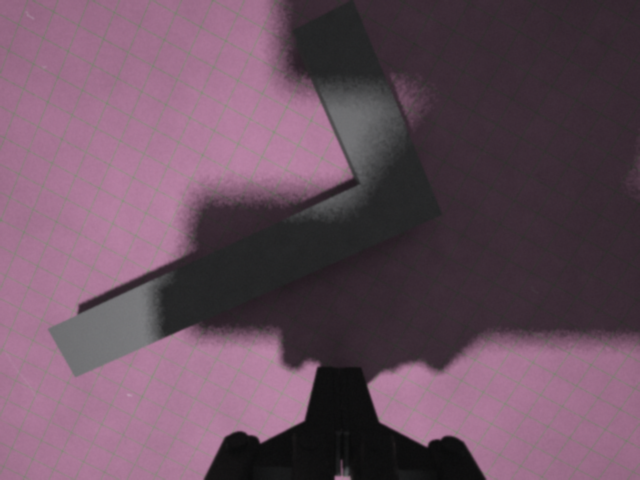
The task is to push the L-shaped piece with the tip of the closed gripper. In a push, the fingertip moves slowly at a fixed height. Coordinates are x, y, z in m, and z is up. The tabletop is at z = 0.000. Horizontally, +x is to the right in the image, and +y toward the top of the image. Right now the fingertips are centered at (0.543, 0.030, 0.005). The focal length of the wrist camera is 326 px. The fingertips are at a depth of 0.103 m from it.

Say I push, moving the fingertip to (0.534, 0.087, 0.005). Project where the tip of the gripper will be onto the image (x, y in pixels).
(310, 202)

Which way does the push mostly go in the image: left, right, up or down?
up

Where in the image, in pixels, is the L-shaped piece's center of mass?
(270, 227)

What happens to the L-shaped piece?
It slides, and turns counterclockwise by about 15° (seen from above).

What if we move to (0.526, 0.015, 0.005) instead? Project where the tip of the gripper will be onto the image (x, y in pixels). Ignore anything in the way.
(286, 424)

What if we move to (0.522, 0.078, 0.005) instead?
(269, 232)
